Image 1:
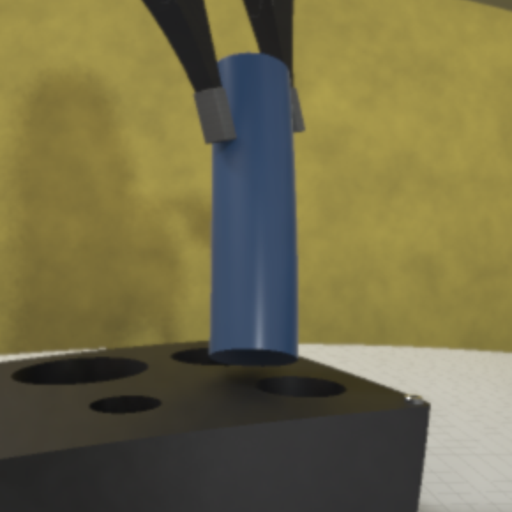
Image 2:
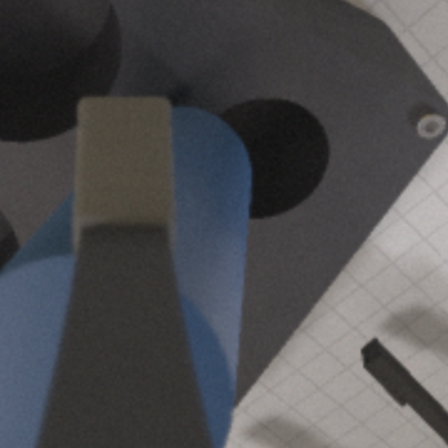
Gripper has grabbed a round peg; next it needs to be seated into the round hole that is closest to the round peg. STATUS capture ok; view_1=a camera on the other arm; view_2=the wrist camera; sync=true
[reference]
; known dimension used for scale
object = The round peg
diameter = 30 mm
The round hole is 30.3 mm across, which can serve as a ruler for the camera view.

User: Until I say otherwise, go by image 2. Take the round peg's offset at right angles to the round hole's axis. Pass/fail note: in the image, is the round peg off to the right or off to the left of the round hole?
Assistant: Off to the left
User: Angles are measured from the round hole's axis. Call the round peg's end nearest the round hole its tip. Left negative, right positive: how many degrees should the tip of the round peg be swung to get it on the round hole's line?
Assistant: -5°
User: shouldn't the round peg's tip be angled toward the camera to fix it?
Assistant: yes
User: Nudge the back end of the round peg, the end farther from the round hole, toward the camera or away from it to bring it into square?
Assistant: Away from it
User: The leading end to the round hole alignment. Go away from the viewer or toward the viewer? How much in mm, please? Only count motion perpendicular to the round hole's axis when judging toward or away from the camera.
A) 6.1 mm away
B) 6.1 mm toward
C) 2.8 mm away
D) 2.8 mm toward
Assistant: A
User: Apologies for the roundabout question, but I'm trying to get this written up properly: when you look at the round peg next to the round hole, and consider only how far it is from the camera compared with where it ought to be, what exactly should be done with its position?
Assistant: Move it farther from the camera
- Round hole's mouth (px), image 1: [300, 386]
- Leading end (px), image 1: [253, 358]
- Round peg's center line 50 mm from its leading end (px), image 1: [254, 221]
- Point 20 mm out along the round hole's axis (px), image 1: [301, 324]
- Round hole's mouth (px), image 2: [260, 160]
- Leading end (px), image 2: [180, 177]
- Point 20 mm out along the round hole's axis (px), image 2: [278, 208]
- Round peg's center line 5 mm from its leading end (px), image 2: [178, 181]
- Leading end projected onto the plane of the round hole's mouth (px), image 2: [176, 161]
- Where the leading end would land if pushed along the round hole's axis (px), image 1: [253, 377]
